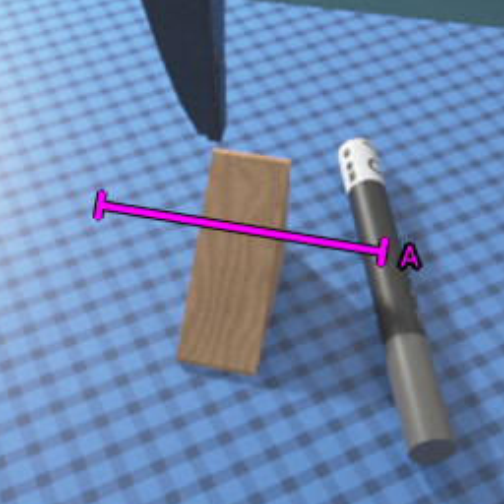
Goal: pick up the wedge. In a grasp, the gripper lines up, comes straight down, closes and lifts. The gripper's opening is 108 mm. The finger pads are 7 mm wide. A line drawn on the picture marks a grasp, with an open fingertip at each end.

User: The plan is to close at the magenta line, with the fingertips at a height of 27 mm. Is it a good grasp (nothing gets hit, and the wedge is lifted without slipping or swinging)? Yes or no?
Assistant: Yes
